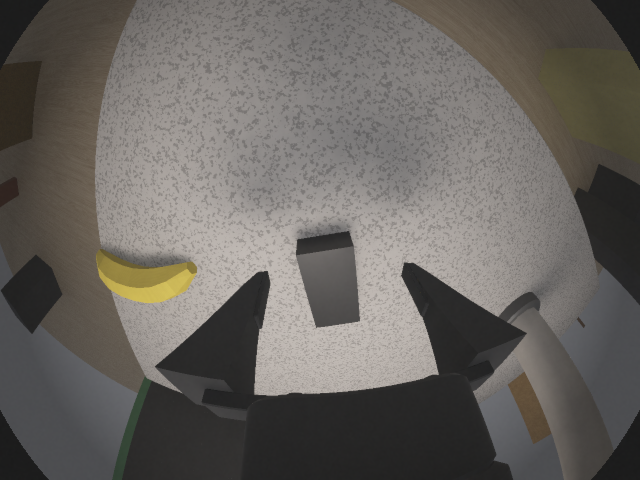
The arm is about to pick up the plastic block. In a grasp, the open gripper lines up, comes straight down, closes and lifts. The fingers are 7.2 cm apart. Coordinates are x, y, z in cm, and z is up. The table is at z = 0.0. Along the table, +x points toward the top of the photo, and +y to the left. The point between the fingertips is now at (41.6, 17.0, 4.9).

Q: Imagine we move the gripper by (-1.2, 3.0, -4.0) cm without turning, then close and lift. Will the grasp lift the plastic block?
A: No.
